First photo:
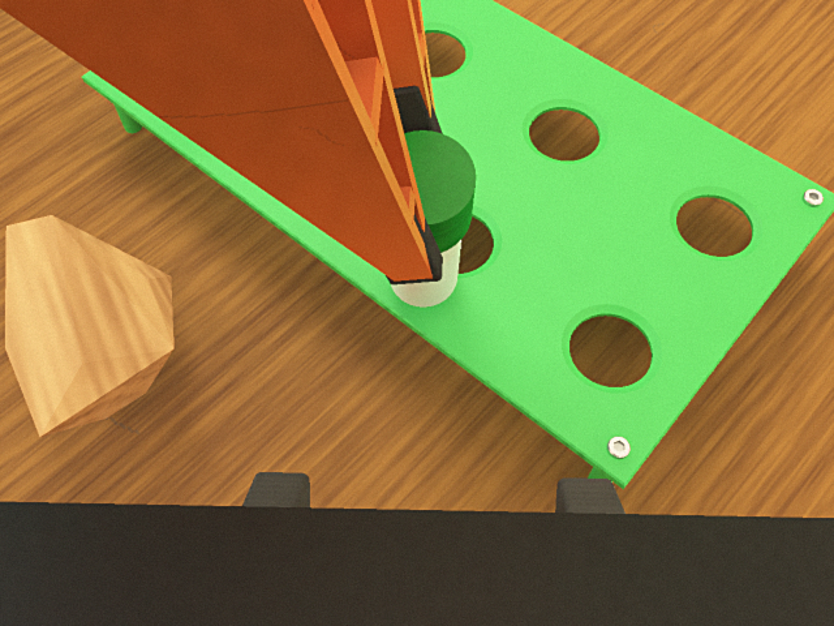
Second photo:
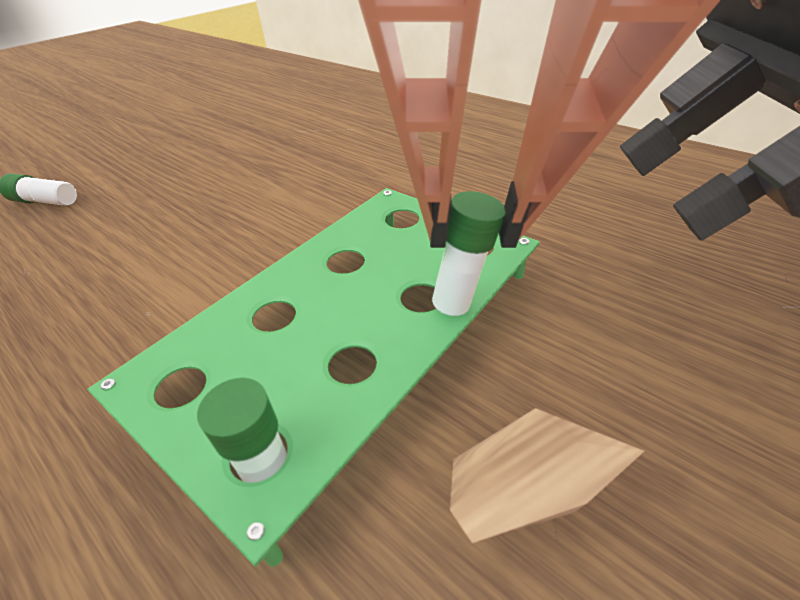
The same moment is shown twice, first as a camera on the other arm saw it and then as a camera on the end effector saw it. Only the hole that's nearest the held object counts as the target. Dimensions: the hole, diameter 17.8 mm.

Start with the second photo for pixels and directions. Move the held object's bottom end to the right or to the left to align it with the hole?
left

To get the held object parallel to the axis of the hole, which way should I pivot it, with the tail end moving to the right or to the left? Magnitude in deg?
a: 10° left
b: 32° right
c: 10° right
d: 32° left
a

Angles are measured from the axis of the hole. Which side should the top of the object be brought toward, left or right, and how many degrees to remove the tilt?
Left, 10°

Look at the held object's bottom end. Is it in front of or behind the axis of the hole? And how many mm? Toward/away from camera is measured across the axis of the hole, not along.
6 mm in front

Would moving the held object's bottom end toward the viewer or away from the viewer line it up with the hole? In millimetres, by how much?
6 mm away

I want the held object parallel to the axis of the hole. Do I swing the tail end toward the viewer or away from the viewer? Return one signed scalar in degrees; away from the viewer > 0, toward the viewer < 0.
-1
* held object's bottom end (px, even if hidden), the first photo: (423, 276)
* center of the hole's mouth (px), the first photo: (455, 239)
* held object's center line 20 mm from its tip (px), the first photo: (423, 238)
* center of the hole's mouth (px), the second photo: (421, 295)
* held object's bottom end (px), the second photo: (450, 303)
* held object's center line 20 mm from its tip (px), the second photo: (461, 264)
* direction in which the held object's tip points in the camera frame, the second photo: [-0.13, 0.72, 0.68]
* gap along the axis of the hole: 1 mm
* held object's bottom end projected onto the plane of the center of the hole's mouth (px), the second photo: (450, 306)
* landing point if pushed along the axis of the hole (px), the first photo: (423, 279)
